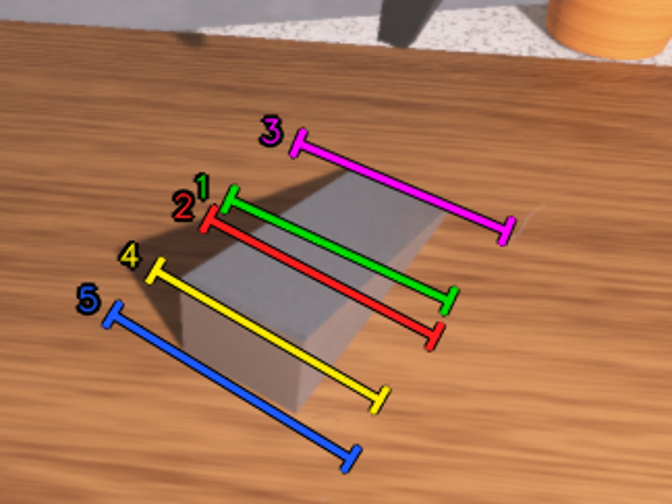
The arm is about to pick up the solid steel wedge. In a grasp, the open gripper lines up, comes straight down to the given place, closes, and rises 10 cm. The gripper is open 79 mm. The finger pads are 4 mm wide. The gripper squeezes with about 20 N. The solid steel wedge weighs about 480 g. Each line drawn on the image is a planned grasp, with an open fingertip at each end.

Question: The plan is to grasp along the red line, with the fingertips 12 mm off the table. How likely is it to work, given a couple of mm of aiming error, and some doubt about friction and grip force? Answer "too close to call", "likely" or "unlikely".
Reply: likely
